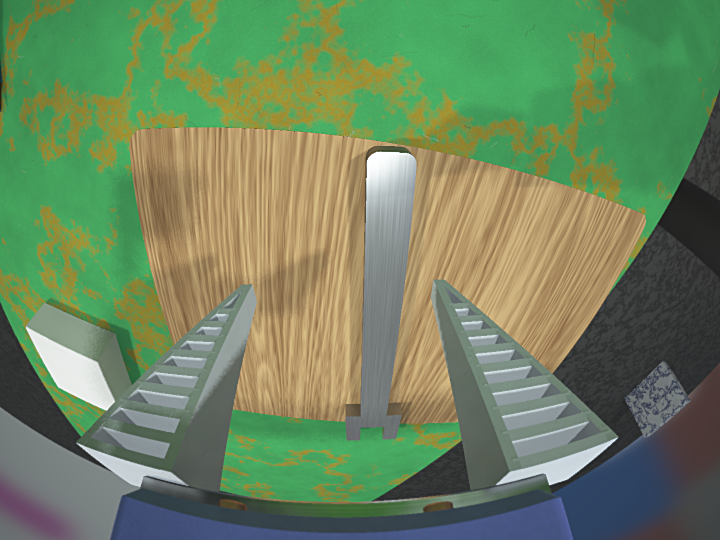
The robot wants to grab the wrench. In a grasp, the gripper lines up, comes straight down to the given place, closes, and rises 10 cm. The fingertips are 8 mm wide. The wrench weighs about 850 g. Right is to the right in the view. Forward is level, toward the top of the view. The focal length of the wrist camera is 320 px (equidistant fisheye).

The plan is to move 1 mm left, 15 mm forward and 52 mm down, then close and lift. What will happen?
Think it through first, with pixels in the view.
Open fingertips: (274, 200) and (410, 196)
Their height above the table: 20 mm
Way in: clear.
Between the pads: nothing. They close 6 mm short of it.
Answer: The fingers miss it, and close on air.

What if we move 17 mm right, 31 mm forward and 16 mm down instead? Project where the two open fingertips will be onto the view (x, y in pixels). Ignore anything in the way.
(296, 194) and (476, 193)

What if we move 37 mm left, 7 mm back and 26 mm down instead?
(198, 270) and (333, 267)
